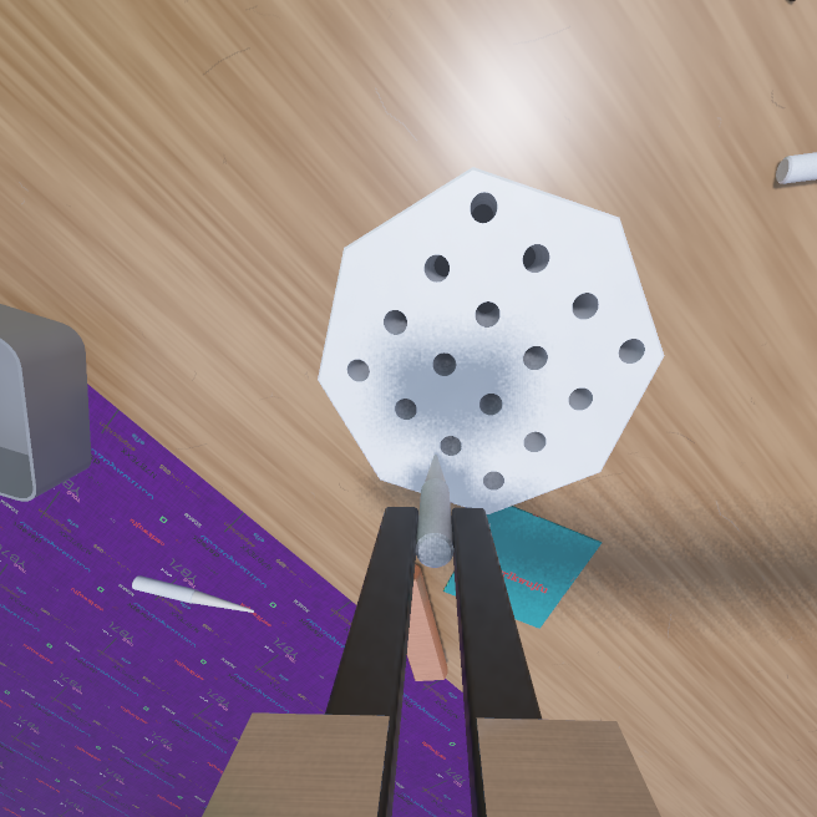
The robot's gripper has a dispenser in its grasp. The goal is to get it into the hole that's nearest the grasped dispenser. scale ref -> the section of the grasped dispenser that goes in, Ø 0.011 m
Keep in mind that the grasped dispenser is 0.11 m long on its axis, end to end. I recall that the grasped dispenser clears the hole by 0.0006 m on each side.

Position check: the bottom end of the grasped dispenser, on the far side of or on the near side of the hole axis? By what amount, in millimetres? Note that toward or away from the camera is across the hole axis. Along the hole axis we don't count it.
Far side, 3.9 mm
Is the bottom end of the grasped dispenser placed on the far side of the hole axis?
Yes
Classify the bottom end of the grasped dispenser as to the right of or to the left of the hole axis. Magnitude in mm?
Left, 7.4 mm
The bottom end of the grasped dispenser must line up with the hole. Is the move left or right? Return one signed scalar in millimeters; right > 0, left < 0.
7.4
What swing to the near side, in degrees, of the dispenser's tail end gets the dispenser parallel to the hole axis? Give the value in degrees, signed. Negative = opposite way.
-10
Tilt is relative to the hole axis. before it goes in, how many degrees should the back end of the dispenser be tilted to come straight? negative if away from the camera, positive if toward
-10°
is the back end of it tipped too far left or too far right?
right
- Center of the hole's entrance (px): (450, 445)
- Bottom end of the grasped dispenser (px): (435, 456)
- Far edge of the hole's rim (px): (449, 455)
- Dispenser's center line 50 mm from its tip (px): (435, 487)
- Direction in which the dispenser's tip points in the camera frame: [0.02, -0.26, 0.96]
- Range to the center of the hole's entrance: 24.8 cm
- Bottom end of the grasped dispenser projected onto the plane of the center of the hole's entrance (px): (436, 449)
